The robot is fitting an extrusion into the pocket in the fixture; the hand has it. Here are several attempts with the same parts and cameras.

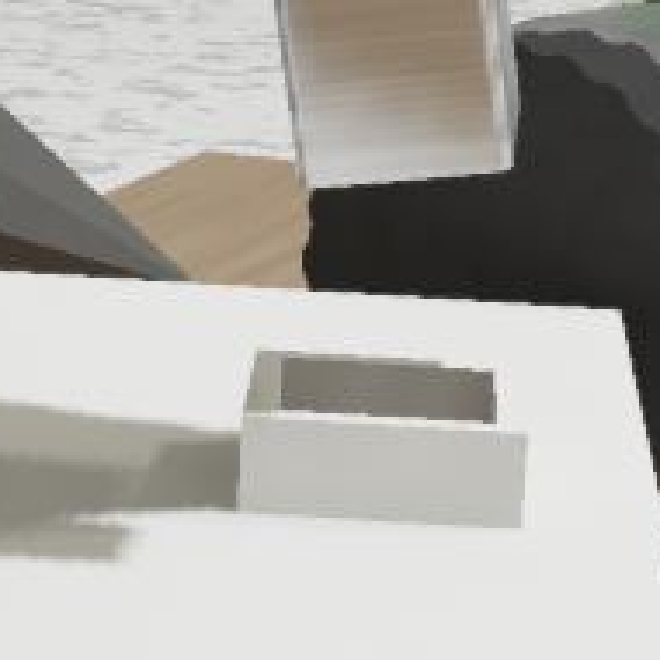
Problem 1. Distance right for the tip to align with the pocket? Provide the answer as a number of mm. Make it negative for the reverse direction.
-0.7
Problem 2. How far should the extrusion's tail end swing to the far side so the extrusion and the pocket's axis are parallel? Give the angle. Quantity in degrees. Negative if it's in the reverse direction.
9.3
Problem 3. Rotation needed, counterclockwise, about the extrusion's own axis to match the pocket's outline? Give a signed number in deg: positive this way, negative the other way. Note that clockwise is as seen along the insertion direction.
3.6
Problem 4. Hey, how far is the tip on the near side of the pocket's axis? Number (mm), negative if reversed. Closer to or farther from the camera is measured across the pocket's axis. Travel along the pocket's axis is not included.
-4.4
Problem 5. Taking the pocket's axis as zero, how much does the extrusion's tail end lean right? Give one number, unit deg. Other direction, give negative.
-10.0
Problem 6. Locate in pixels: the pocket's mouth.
(387, 389)
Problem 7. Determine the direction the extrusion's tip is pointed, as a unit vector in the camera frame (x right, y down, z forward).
[0.11, 0.86, 0.50]

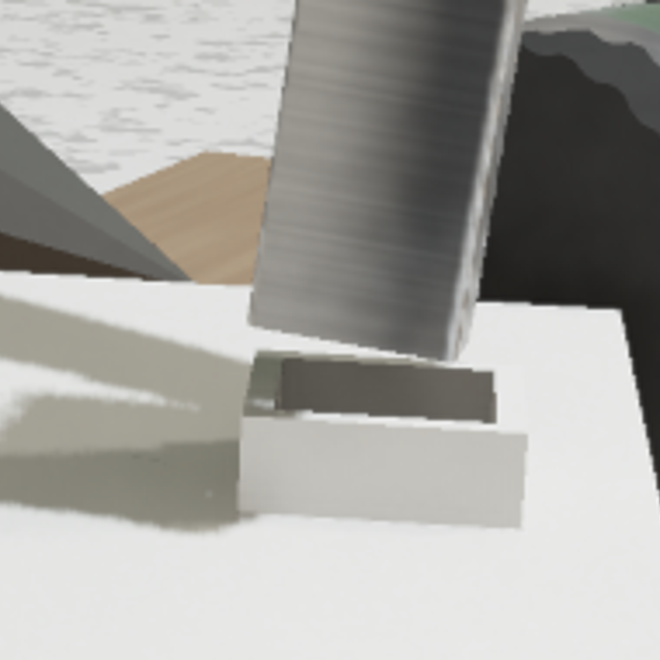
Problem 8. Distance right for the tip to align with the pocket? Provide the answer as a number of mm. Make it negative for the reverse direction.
2.2
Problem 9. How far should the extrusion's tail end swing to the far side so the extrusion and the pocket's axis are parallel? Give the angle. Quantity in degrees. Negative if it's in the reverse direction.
-5.8
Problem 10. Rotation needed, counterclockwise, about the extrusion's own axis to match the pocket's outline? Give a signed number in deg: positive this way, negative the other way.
5.3
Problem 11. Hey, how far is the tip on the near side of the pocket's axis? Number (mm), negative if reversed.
-1.4
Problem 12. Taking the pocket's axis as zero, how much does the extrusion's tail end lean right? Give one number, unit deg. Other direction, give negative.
6.0
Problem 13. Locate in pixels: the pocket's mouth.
(387, 389)
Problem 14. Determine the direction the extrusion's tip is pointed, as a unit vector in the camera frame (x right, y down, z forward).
[-0.17, 0.95, 0.26]

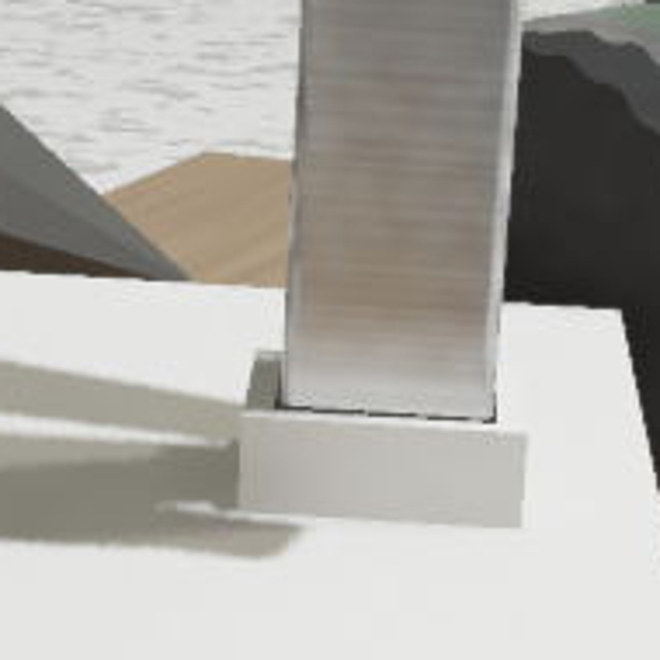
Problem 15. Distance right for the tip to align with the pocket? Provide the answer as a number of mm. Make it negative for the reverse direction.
0.0
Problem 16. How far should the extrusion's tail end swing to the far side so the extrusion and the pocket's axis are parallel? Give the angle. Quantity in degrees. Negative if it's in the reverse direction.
-0.2
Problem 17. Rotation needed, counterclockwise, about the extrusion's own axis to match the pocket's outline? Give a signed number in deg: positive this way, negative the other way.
0.0
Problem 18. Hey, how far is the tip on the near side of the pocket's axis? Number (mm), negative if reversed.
-0.1
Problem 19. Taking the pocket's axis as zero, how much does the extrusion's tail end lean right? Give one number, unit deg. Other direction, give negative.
0.3
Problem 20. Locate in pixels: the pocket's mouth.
(387, 389)
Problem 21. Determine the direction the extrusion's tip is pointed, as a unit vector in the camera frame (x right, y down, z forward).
[-0.07, 0.93, 0.36]

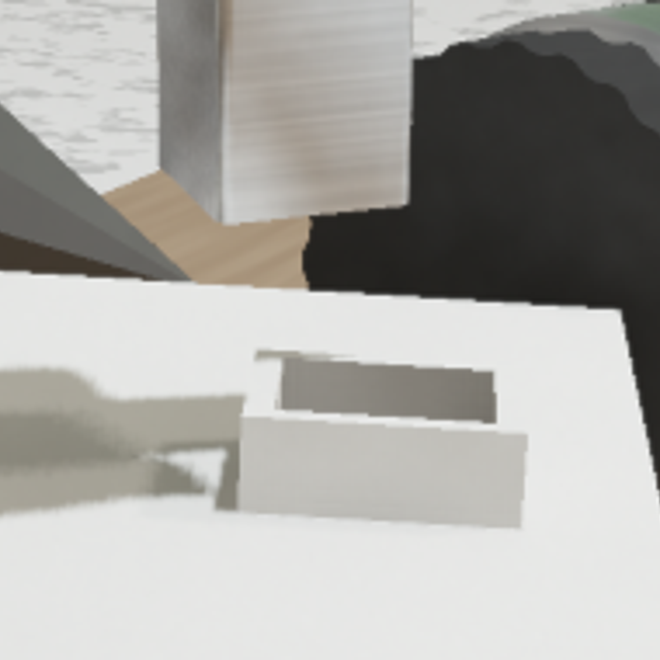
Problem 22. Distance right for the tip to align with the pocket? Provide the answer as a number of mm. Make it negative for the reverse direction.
8.4
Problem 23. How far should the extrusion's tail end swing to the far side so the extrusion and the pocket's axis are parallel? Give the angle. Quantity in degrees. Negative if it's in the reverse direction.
7.8
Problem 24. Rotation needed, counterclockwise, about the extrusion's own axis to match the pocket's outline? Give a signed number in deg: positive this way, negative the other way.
-22.7
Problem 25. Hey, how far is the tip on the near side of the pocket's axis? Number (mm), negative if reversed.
-14.1
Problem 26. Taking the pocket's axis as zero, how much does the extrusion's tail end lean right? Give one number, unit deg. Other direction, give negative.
-2.1
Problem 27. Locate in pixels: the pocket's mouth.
(387, 389)
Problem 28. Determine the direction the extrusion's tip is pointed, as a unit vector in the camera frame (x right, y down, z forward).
[-0.03, 0.87, 0.48]
